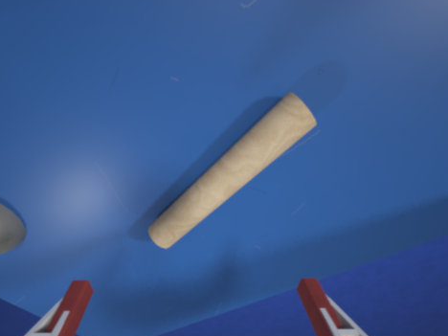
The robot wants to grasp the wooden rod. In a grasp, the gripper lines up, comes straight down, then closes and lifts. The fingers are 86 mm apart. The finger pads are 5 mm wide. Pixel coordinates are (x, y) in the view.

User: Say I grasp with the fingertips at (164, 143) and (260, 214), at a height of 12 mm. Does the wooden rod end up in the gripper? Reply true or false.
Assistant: true
